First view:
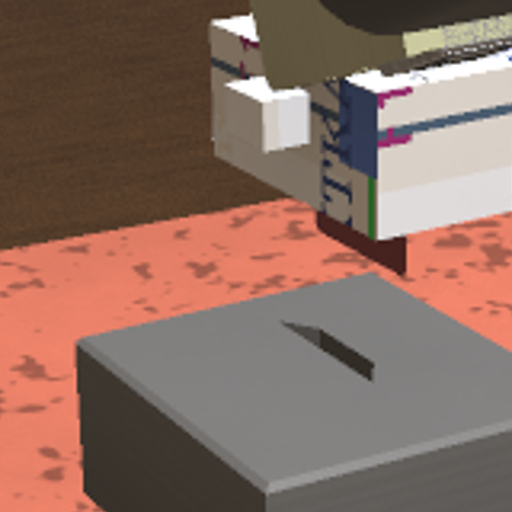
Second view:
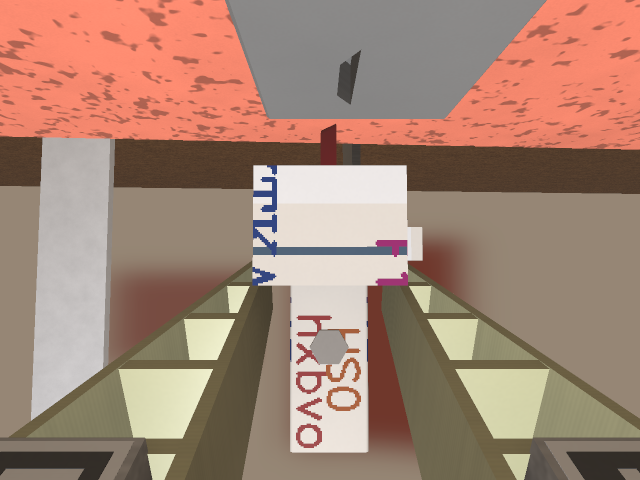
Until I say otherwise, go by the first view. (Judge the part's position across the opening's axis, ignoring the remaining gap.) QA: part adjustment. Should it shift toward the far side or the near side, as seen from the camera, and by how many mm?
Near side, 0.9 mm
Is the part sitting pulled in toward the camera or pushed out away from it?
Pushed out away from the camera, 0.9 mm.
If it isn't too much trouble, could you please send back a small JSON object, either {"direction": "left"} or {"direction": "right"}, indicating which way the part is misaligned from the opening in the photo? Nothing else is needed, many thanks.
{"direction": "right"}
